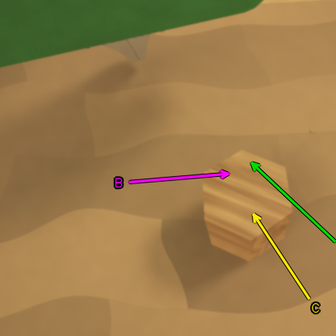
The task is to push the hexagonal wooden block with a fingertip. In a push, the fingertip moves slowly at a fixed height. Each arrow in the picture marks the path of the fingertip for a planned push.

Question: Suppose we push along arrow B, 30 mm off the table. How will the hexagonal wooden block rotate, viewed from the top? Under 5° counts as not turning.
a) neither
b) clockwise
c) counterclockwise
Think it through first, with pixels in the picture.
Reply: The push goes from (129, 182) to (228, 173).
In the picture, it goes mostly right.
The center of mass is at (246, 208). Projected to the push's height, it's at (246, 199).
The push's line passes above the center of mass.
Pushing right, above the center of mass, turns it clockwise.
Answer: b
